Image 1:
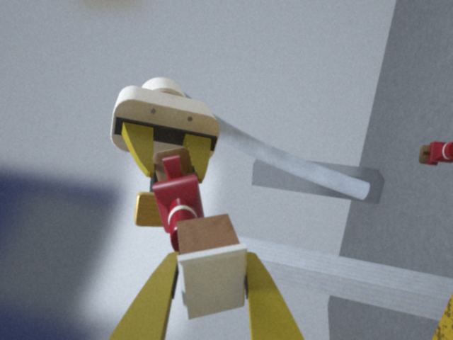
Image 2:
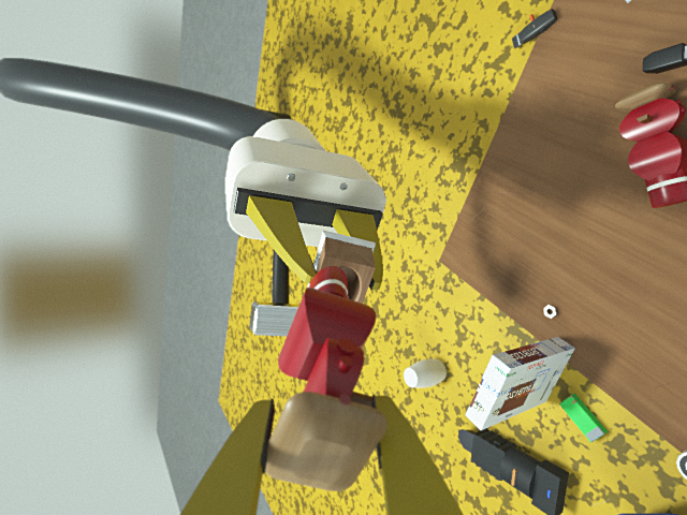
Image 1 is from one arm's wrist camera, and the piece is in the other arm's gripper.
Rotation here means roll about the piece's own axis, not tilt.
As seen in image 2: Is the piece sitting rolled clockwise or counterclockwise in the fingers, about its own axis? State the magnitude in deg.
clockwise, 23°
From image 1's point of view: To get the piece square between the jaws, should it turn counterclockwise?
no
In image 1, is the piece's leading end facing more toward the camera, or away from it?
toward
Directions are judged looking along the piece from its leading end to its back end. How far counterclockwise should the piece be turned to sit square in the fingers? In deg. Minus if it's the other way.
-23
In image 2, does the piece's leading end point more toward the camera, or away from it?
away
